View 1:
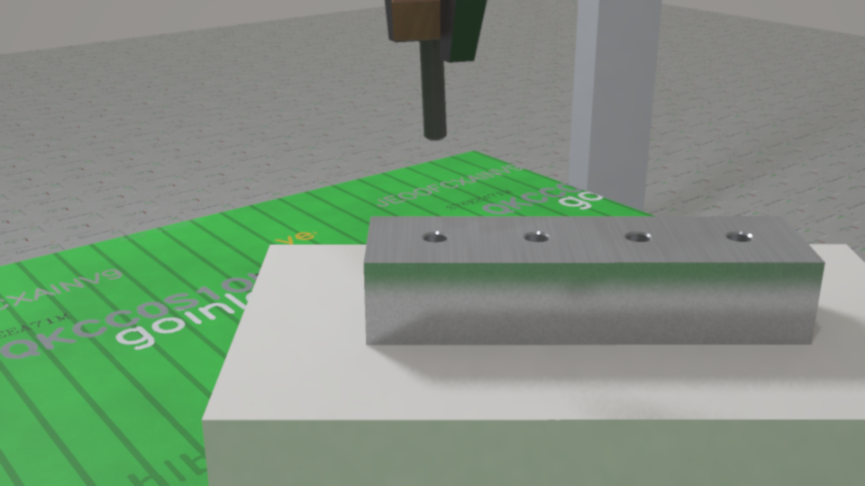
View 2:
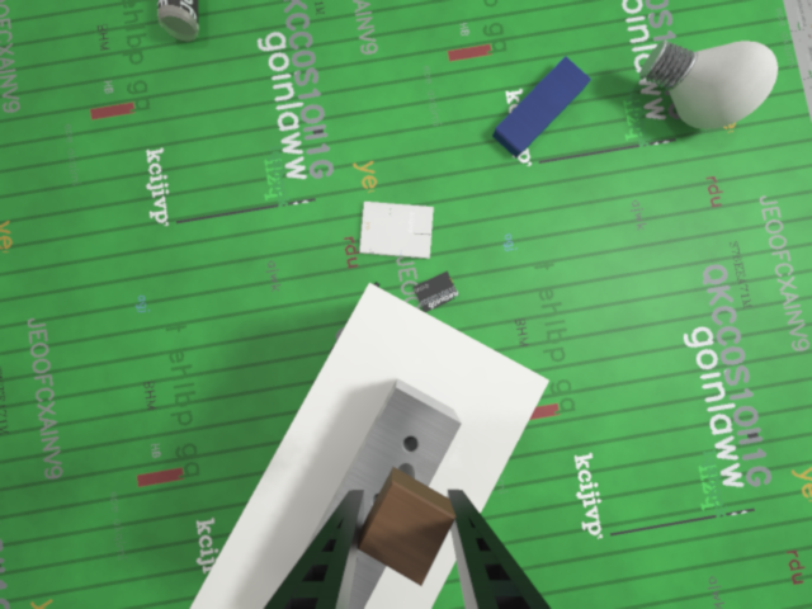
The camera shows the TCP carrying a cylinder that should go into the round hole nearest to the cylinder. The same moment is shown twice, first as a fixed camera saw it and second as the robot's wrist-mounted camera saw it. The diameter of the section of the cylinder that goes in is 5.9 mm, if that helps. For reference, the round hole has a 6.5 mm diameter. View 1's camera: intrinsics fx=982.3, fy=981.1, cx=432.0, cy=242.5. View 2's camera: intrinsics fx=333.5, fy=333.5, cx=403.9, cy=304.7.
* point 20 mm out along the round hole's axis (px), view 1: (435, 164)

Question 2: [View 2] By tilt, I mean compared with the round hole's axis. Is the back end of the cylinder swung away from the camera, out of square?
No

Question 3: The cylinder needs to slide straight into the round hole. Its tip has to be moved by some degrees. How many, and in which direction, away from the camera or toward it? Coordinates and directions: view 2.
3 degrees, toward the camera.
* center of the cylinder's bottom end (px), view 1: (435, 138)
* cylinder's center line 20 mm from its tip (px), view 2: (406, 500)
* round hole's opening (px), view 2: (410, 444)
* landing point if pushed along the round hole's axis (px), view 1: (435, 240)
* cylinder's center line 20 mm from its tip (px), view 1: (432, 59)
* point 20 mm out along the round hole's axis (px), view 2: (411, 464)
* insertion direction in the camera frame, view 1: [0.00, 0.92, 0.39]
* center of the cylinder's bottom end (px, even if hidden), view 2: (405, 471)
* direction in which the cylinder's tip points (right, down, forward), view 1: [0.04, 0.91, 0.41]
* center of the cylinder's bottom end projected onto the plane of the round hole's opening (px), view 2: (405, 441)

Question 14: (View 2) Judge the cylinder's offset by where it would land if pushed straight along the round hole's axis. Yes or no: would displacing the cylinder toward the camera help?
No

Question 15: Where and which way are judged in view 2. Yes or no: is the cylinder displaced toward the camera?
Yes
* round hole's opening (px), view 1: (435, 237)
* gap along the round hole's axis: 27.8 mm
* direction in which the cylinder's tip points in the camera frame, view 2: [0.00, 0.10, 1.00]
